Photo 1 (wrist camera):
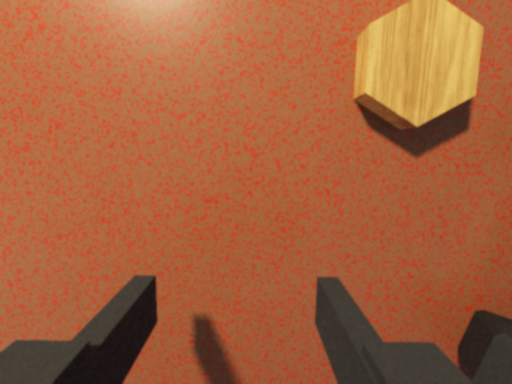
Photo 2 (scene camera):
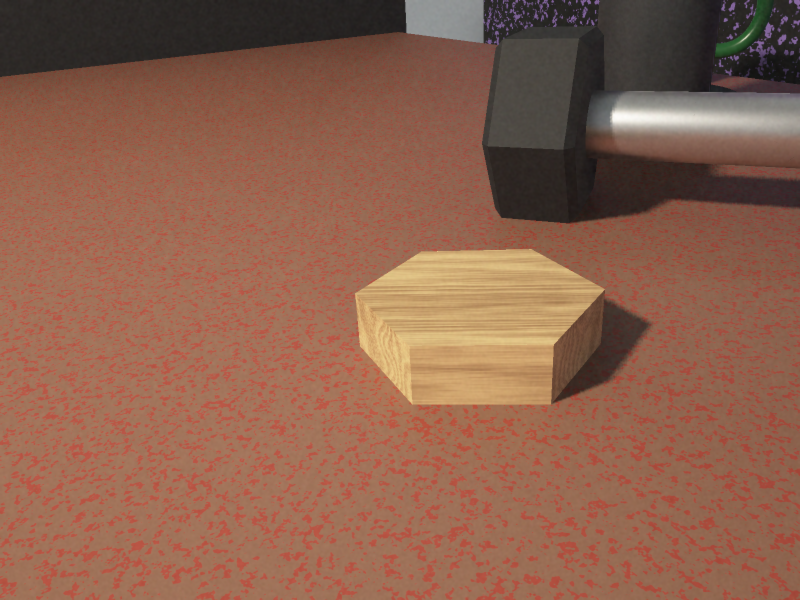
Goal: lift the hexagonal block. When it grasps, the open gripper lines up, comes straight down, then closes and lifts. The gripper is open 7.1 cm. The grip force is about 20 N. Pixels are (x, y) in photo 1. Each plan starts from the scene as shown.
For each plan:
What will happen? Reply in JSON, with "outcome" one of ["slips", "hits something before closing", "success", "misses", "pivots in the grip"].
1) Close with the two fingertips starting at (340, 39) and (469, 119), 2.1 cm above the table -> {"outcome": "misses"}
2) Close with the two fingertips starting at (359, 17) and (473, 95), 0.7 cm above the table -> {"outcome": "success"}
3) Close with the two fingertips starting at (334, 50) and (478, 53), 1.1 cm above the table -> {"outcome": "success"}
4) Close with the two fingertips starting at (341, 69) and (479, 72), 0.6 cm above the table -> {"outcome": "success"}
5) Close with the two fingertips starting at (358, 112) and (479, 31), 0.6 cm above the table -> {"outcome": "success"}
